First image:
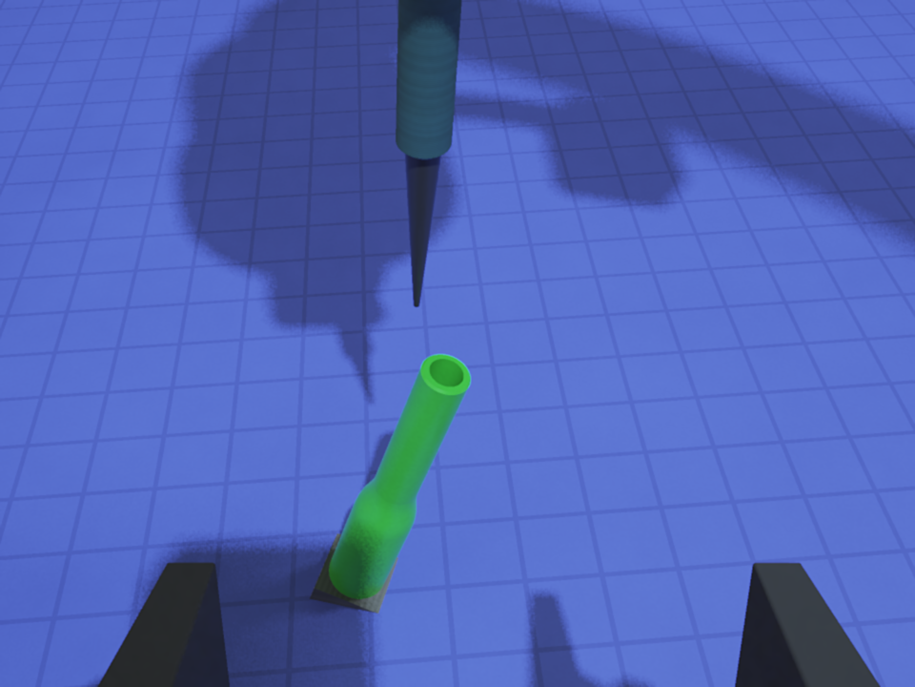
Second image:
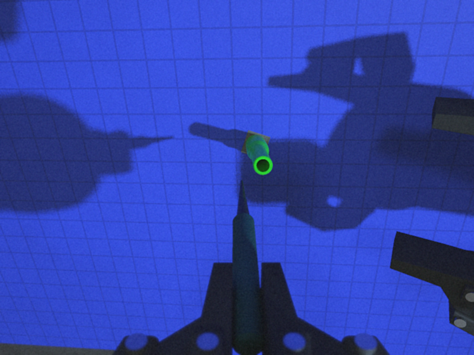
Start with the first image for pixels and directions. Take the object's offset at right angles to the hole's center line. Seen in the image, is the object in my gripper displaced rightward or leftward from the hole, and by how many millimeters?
Leftward, 9.3 mm
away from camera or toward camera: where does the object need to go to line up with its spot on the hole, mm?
toward camera, 7.6 mm
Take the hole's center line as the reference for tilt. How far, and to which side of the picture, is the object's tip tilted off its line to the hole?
12° to the right
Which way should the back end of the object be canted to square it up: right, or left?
It should be canted right.
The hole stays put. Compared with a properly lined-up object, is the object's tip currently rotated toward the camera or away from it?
The tip is rotated 5° away from the camera.
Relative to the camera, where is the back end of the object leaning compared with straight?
Toward the camera
